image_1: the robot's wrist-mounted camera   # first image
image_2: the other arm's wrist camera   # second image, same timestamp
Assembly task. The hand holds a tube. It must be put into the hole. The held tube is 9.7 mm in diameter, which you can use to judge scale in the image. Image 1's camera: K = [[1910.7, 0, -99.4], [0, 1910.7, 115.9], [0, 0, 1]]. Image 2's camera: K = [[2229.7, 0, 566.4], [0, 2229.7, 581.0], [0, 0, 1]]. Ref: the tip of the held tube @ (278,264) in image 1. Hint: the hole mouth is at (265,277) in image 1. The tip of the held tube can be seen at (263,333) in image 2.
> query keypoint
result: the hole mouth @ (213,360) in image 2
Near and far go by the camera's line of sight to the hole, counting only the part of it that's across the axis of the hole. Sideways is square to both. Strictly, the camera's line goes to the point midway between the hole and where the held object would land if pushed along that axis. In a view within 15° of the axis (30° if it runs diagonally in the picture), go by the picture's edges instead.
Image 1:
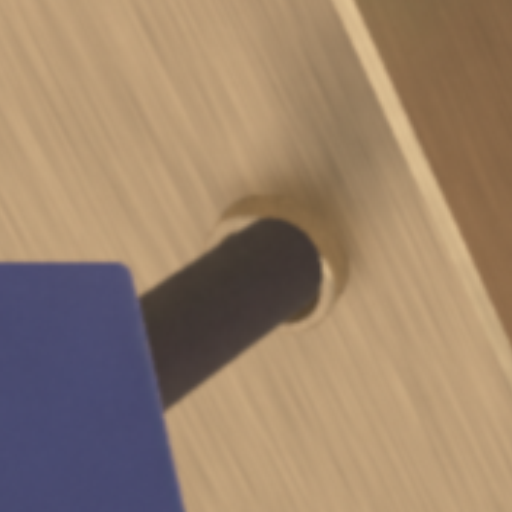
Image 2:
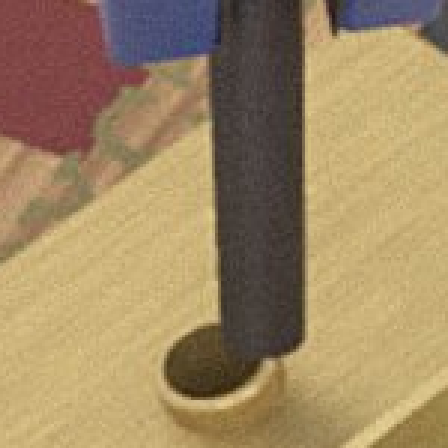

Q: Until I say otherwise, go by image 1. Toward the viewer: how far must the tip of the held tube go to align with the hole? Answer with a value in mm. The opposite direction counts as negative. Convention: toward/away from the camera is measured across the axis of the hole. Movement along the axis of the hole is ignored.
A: -7.5
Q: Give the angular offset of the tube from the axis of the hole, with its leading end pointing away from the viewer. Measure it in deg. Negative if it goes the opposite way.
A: 11
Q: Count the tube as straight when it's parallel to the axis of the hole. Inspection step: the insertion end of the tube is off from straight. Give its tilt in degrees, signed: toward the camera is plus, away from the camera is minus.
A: -11°
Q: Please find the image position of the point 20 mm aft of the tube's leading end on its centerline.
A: (177,335)
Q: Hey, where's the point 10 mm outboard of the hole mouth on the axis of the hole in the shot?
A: (226,335)
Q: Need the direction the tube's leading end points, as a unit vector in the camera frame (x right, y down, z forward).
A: [0.61, -0.27, 0.75]
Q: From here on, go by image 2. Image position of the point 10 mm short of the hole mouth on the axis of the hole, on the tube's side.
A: (188,301)
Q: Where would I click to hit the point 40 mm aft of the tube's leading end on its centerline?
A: (254,17)
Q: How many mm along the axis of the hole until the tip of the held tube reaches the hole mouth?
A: 5.1 mm
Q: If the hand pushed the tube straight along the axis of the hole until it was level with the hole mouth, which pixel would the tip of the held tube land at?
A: (274,363)
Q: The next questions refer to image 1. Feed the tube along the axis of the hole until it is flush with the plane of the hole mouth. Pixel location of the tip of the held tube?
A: (297,235)
